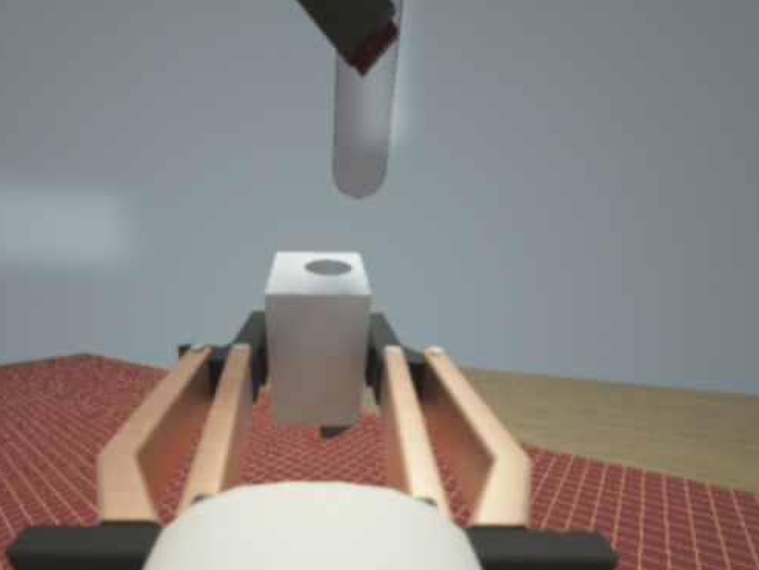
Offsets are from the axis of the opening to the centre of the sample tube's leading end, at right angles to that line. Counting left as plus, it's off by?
-10.6 mm
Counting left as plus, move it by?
10.6 mm
